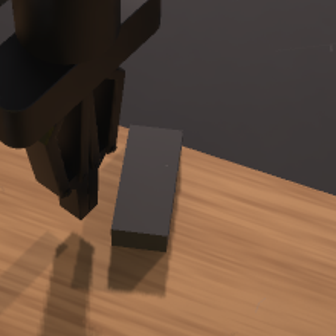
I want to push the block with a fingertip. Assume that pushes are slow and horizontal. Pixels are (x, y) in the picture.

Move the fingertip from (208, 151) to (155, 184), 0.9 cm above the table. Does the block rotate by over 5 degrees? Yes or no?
Yes
